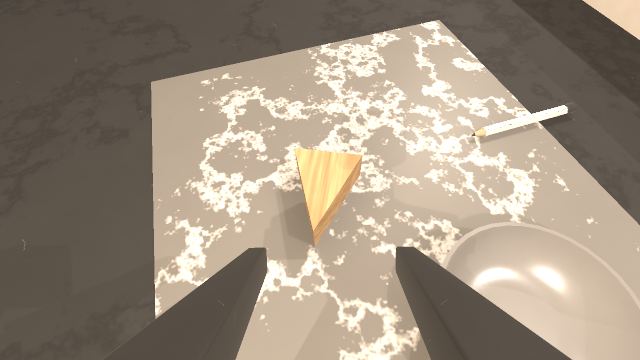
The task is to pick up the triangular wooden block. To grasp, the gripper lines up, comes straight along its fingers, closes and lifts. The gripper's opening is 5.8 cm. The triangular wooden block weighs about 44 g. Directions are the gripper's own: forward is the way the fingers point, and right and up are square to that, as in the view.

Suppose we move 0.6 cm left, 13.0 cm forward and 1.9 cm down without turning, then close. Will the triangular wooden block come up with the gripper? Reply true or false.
true

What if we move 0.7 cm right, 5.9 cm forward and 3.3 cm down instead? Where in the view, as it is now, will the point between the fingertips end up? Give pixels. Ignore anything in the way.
[341, 266]

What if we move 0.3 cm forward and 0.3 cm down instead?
[330, 261]

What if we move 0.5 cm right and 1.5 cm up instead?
[342, 227]

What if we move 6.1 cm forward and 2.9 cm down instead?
[330, 259]
